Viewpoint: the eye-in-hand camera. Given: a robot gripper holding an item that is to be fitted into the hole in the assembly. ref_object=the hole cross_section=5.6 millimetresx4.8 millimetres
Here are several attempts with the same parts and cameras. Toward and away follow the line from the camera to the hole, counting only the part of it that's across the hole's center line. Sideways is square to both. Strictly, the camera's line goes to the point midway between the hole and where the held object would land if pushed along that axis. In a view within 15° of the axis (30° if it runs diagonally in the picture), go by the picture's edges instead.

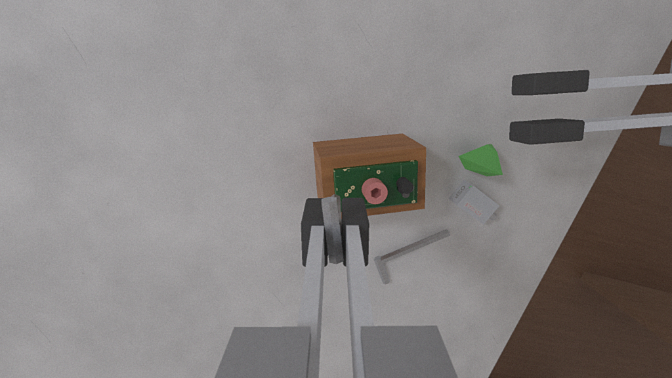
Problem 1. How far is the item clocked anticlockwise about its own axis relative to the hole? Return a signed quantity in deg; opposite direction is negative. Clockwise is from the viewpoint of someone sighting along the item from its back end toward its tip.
2.6
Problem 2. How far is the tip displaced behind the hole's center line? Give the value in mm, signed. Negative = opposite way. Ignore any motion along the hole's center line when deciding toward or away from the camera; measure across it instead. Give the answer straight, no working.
-14
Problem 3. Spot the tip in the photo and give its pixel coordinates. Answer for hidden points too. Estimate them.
(335, 199)
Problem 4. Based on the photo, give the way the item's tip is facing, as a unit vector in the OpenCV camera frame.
[0.00, -0.30, 0.95]

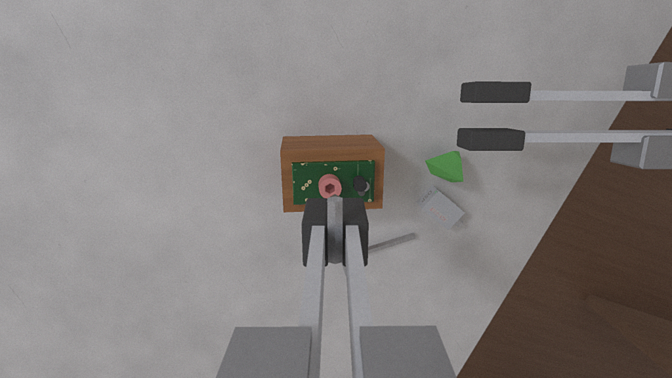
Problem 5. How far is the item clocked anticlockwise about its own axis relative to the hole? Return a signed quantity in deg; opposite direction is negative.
0.0
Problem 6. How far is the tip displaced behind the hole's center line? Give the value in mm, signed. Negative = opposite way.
-3
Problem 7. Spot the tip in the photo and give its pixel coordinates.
(334, 199)
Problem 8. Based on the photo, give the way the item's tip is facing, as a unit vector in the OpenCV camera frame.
[0.00, -0.30, 0.95]

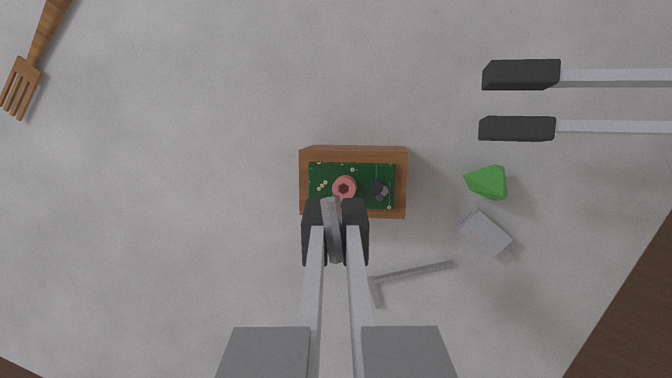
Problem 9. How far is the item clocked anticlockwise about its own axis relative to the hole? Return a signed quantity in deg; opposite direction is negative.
7.2
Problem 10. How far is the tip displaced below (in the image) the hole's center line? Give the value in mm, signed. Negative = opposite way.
2
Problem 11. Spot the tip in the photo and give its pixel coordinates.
(335, 199)
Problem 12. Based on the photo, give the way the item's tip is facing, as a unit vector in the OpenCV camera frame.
[0.00, -0.30, 0.95]

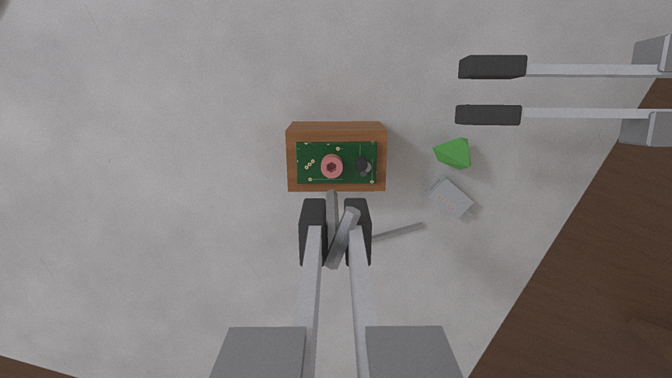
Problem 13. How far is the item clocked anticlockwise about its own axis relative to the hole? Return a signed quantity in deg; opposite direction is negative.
-19.9
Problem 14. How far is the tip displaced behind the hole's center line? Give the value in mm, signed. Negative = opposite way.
4
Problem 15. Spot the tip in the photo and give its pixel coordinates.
(331, 194)
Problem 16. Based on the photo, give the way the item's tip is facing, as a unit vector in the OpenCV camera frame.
[-0.02, -0.39, 0.92]
